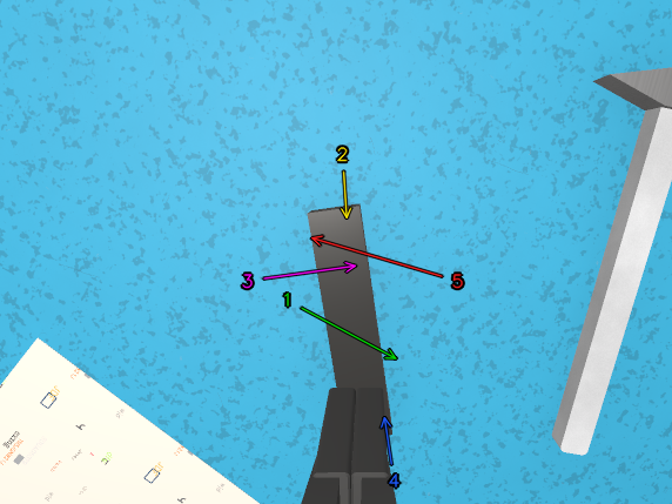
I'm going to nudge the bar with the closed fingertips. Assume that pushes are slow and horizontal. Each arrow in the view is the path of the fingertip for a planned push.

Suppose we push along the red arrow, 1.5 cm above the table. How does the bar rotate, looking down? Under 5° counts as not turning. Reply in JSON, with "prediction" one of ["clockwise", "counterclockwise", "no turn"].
{"prediction": "counterclockwise"}

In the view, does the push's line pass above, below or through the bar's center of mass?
Above it

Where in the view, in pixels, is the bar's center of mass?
(352, 324)

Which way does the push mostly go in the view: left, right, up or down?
left

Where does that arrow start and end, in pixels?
From (441, 276) to (312, 238)
